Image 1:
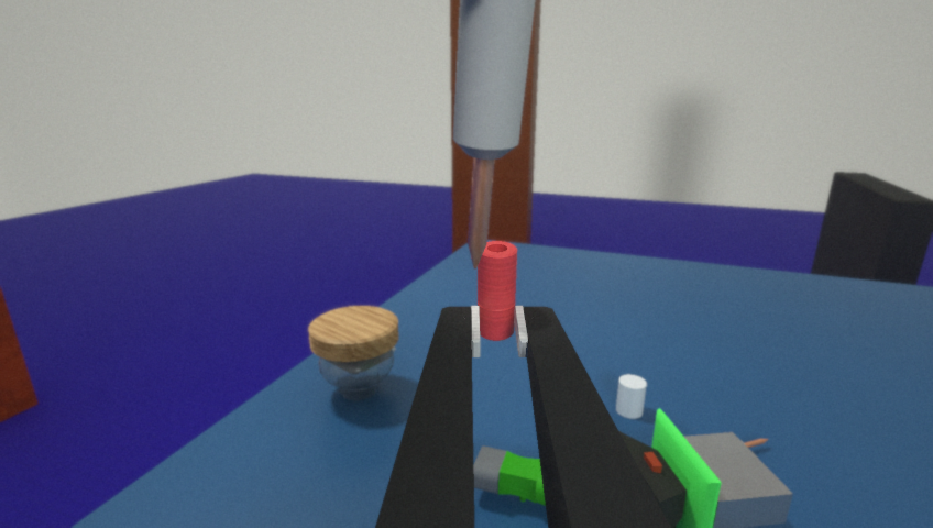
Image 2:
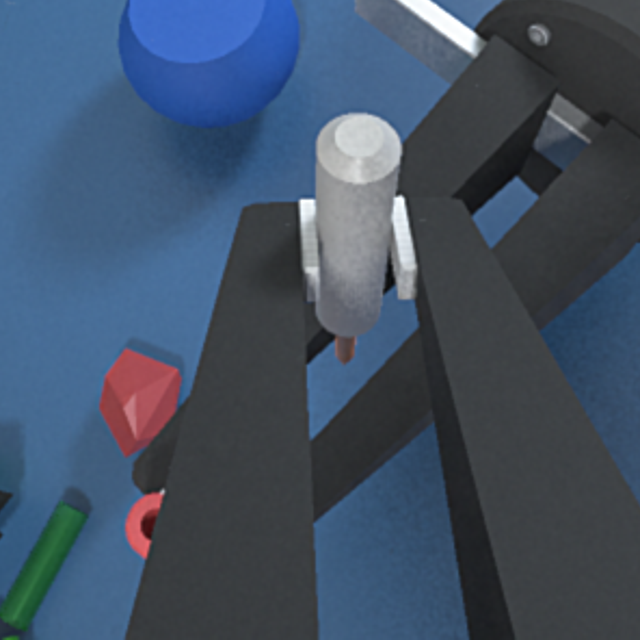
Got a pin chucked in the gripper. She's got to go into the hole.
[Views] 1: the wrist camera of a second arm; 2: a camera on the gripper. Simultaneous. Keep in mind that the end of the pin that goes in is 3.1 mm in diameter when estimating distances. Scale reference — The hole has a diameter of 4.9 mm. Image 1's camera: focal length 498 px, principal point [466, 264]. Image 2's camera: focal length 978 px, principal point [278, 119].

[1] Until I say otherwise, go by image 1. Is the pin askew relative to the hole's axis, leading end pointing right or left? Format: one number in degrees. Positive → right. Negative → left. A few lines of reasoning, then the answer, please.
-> Leading end at [475, 268]
30 mm back along its center line: [491, 74]
If it were straight, that would be at [475, 71]
The difference has a component of 16.4 px right
At about 7.39 px/mm, that's 16.4 / 7.39 = 2.2 mm
Its rear end leans asin(2.2 / 30) = 4° that way, so its leading end points left
So: -4

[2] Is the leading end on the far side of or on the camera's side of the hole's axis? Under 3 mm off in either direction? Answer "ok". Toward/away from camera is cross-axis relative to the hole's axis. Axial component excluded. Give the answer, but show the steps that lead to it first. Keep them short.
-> Leading end at [475, 268], hole at [497, 248]
Gap along the axis ≈ 12.9 mm
Pushed straight in, it lands at [475, 334]
Its miss has a component of 84.6 px towards the camera
Scale that way ≈ 2.24 px/mm
Offset = 84.6 / 2.24 = 37.8 mm
So: camera's side

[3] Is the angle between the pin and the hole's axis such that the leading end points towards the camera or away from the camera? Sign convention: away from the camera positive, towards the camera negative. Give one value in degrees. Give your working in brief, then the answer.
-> Leading end at [475, 268]
30 mm back along its center line: [491, 74]
If it were straight, that would be at [475, 71]
The difference has a component of 1.3 px towards the camera
At about 0.63 px/mm, that's 1.3 / 0.63 = 2.1 mm
Its rear end leans asin(2.1 / 30) = 4° that way, so its leading end points away from the camera
So: 4
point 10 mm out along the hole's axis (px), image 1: [498, 208]
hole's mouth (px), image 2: [155, 524]
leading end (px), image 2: [343, 363]
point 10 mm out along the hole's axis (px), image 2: [146, 514]
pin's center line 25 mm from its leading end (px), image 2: [348, 294]
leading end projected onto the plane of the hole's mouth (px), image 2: [341, 385]

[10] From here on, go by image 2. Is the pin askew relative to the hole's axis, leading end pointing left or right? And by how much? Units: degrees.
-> 0 degrees
